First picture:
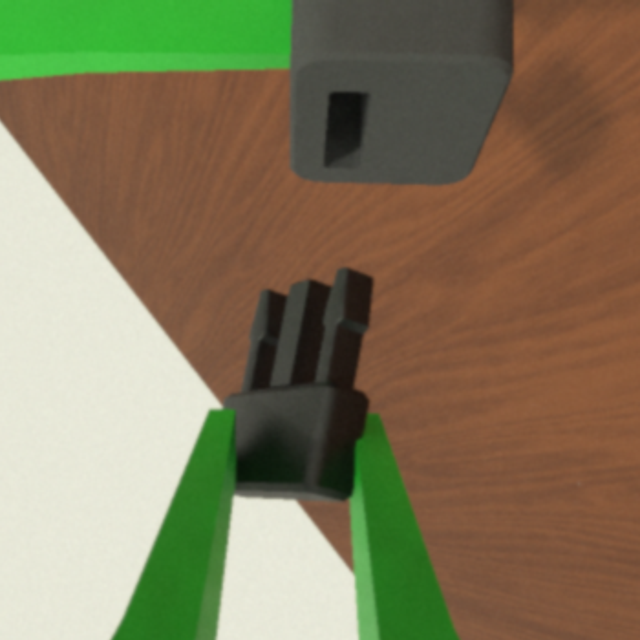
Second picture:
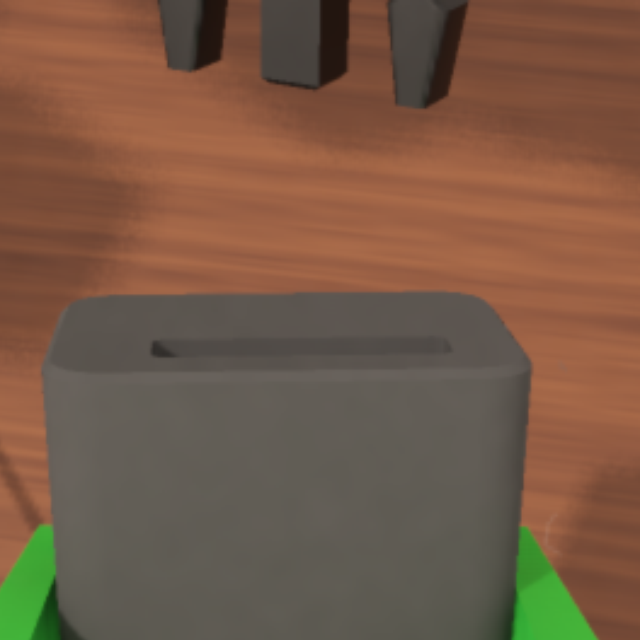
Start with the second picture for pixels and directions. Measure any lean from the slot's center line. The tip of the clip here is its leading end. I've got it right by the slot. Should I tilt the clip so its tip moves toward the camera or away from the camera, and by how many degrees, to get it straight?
Tip toward the camera, 9°
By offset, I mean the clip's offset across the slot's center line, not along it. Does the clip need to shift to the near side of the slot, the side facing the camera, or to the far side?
far
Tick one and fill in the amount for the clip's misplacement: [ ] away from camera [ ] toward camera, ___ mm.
Toward camera, 4.1 mm
